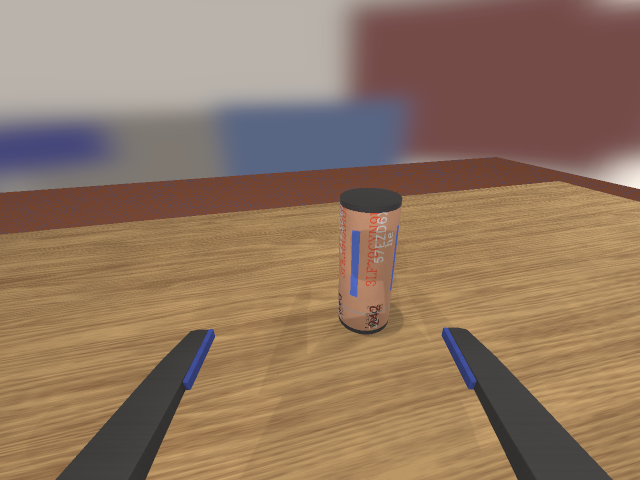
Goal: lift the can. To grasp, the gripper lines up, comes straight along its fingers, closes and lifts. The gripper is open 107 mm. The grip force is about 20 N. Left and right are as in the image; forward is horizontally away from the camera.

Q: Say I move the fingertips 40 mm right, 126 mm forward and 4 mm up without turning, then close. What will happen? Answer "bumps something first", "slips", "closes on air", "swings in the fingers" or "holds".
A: holds

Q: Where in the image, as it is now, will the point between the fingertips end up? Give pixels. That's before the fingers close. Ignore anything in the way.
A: (369, 218)

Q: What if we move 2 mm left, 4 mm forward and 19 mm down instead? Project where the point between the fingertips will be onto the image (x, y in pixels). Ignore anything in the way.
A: (322, 352)

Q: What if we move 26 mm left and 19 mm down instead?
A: (276, 359)
